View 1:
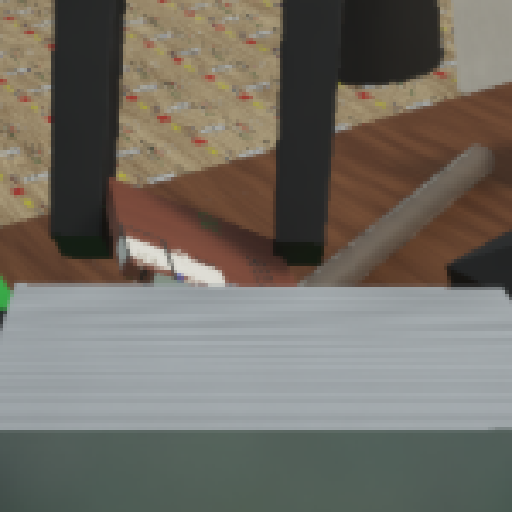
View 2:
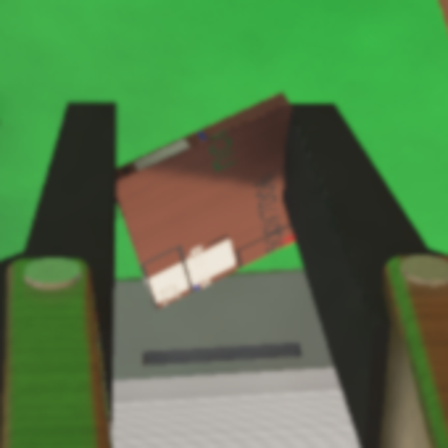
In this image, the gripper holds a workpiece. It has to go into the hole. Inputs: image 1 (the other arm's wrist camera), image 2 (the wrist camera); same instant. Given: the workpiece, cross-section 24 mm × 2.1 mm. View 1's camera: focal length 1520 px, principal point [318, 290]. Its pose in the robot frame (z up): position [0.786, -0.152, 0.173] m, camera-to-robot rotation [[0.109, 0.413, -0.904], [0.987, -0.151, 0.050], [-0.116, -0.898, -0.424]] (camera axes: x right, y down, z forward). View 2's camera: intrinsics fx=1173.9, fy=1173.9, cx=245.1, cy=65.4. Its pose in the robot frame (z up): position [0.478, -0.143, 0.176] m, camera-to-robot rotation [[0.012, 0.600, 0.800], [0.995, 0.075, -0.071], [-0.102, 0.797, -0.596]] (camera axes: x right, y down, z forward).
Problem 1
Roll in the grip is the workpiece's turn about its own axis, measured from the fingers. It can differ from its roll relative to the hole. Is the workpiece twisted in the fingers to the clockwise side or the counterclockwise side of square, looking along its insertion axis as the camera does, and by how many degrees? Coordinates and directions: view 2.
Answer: the counterclockwise side, 23 degrees
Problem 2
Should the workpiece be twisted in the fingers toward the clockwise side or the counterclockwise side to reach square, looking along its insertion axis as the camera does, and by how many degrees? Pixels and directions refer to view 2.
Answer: the clockwise side, 23 degrees
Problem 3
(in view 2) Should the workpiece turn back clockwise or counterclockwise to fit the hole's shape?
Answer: clockwise
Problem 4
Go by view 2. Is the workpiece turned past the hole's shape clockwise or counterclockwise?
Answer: counterclockwise
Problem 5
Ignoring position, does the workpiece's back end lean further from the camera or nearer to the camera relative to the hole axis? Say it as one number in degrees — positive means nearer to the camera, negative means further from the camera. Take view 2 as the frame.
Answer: +3
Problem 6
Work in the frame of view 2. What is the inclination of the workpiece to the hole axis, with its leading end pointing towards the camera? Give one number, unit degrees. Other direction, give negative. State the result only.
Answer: -3
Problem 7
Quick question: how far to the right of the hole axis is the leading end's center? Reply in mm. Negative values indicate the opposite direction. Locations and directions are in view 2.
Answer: +1.5
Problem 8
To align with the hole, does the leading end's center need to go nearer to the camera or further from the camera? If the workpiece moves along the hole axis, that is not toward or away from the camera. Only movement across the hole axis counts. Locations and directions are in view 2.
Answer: nearer
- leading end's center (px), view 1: [223, 304]
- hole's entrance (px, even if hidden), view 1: [214, 333]
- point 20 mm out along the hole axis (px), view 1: [208, 272]
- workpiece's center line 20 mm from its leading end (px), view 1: [200, 244]
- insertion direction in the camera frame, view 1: [0.10, 0.32, -0.94]
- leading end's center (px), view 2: [229, 267]
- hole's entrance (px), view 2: [221, 353]
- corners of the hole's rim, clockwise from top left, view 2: [141, 351], [300, 342], [301, 356], [141, 365]
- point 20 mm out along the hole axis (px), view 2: [219, 282]
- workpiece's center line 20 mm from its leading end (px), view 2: [212, 190]
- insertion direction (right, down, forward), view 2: [0.00, 0.68, 0.73]
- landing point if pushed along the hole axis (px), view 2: [231, 334]
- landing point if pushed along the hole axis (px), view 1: [230, 364]
